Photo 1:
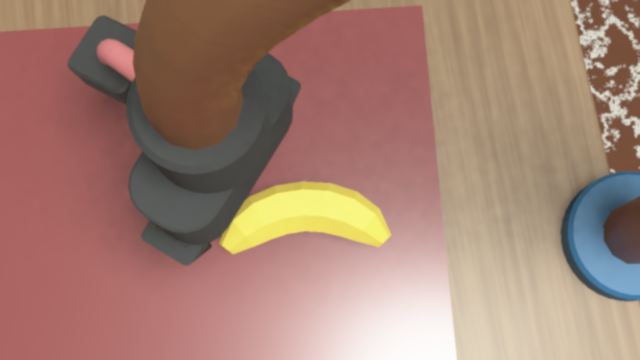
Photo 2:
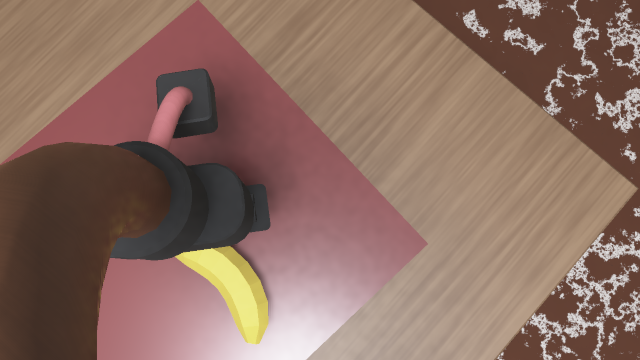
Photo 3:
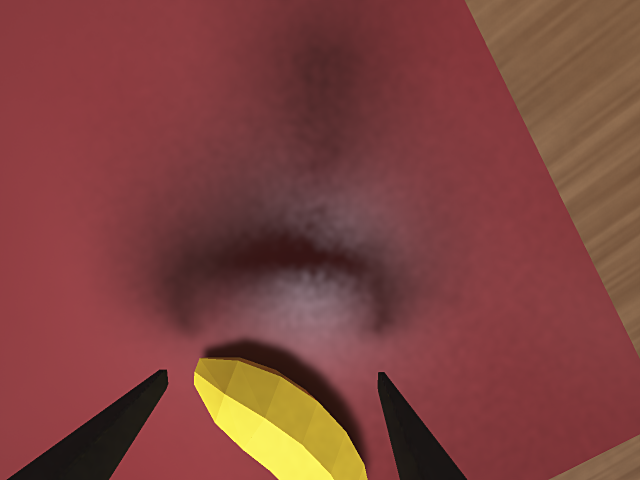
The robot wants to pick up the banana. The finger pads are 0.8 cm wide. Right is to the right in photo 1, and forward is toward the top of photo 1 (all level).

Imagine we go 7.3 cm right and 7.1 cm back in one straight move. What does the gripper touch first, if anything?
The banana
